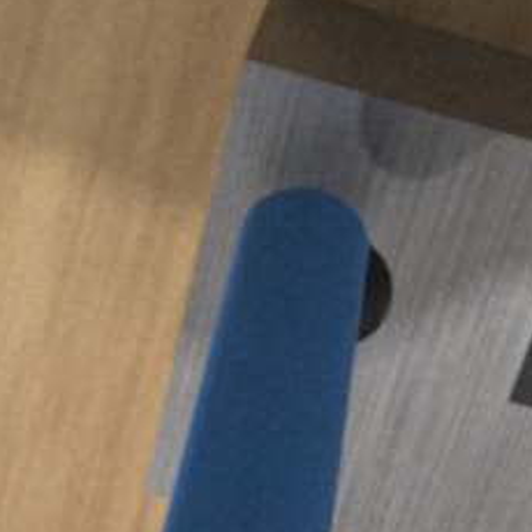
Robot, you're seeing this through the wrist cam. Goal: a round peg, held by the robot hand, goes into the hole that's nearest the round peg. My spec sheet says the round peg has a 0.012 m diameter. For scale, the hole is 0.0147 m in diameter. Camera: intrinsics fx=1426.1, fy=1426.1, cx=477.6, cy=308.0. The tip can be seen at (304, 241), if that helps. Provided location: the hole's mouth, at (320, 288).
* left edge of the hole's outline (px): (248, 272)
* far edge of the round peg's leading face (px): (293, 291)
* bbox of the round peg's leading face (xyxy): [240, 188, 368, 292]
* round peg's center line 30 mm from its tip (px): (260, 468)
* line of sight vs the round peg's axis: 36°
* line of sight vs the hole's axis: 30°
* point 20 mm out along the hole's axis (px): (297, 401)
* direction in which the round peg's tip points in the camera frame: [0.02, -0.61, 0.79]
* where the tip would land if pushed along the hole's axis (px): (313, 206)
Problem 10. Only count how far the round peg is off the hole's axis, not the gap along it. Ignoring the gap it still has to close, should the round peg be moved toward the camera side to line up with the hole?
No
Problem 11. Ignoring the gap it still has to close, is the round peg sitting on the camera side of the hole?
Yes
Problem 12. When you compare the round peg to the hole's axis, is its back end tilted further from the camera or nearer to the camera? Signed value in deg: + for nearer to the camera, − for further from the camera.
-7
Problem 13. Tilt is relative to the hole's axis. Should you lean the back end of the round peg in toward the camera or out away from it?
toward
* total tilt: 7°
